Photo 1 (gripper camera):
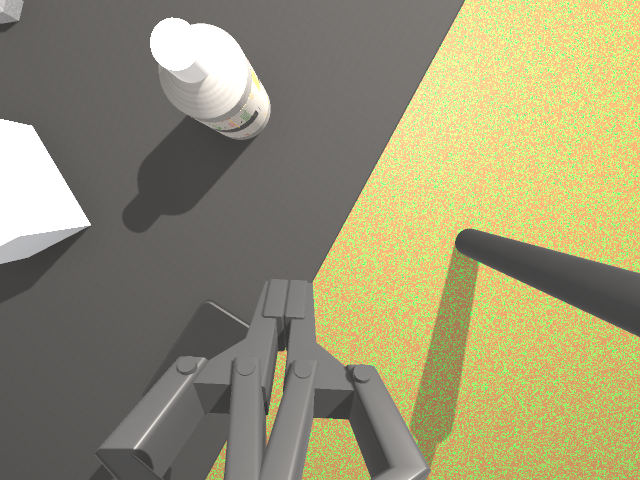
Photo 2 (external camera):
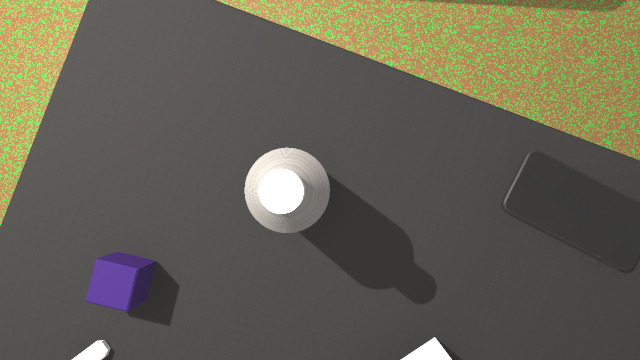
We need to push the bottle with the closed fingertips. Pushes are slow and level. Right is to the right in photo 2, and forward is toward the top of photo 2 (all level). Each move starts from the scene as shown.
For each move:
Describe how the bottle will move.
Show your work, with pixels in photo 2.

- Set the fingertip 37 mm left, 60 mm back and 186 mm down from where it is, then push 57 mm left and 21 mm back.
Center of mass: (291, 189)
Path: (376, 158) to (310, 182)
The push is 54 mm up, and the edge of the base is 31 mm past the center of mass.
Tipping takes table friction over about 0.6, and most tables have less.
Answer: It slides along, and stays upright.

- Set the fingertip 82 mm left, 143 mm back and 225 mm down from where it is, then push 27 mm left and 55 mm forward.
Center of mass: (291, 189)
Path: (324, 248) to (295, 191)
The push is 15 mm up, and the edge of the base is 31 mm past the center of mass.
Tipping takes table friction over about 2.1, and most tables have less.
Answer: It slides along, and stays upright.
